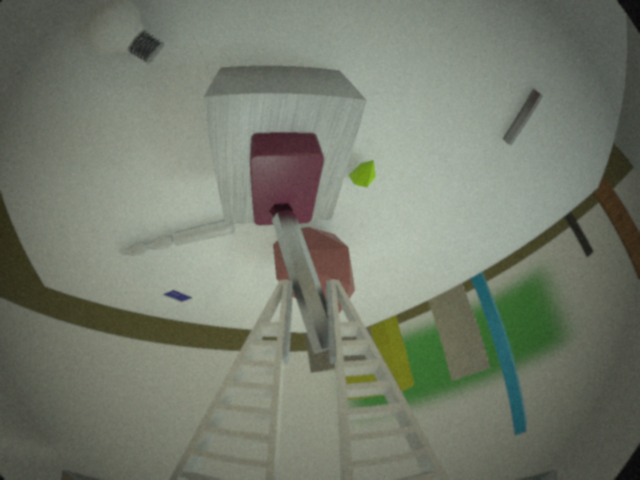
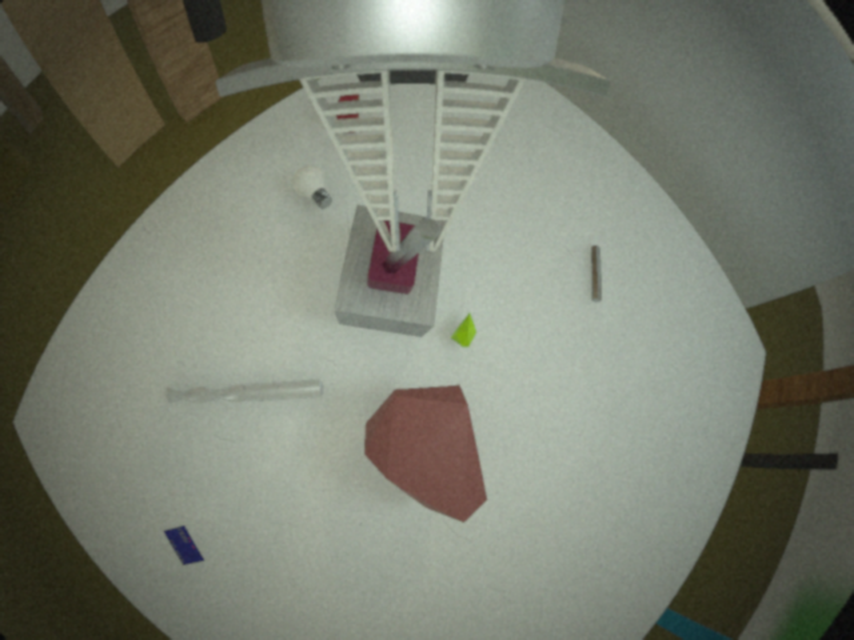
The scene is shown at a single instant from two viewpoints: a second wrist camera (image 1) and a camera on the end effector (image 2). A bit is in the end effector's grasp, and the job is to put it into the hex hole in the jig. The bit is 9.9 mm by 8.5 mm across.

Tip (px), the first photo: (283, 215)
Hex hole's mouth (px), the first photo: (281, 210)
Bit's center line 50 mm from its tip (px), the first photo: (324, 338)
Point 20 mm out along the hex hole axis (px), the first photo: (285, 251)
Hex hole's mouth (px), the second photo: (391, 265)
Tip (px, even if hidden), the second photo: (393, 261)
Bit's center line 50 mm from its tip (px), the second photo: (425, 231)
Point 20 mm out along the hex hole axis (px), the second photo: (395, 250)
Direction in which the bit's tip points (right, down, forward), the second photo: [-0.31, 0.08, 0.95]
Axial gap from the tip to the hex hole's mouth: 3.6 mm
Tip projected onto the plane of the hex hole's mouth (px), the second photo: (392, 264)
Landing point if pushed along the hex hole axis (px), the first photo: (282, 209)
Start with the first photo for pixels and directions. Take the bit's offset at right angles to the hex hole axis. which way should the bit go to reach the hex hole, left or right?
left
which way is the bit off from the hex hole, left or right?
right
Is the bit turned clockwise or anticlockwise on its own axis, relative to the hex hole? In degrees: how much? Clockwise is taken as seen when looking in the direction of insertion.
Anticlockwise, 7°
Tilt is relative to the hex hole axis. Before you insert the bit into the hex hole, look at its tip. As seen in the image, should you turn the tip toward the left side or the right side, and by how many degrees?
The right side, 9 degrees
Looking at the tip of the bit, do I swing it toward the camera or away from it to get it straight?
Away
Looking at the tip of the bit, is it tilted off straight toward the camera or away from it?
Toward
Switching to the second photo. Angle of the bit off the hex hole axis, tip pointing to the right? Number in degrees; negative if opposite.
-11
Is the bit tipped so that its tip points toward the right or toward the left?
Its tip points toward the left.
